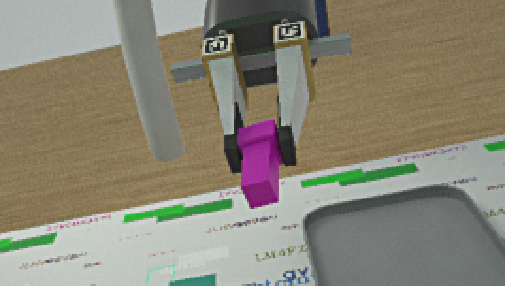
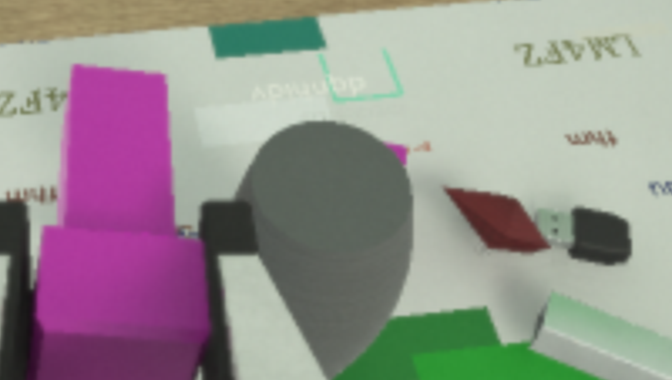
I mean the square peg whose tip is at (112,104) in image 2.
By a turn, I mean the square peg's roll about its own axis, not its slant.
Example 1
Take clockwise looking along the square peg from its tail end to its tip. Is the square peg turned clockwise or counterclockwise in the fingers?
Clockwise

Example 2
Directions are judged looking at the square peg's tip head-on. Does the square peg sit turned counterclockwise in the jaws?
Yes

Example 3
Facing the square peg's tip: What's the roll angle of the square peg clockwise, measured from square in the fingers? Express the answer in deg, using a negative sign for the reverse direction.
-8
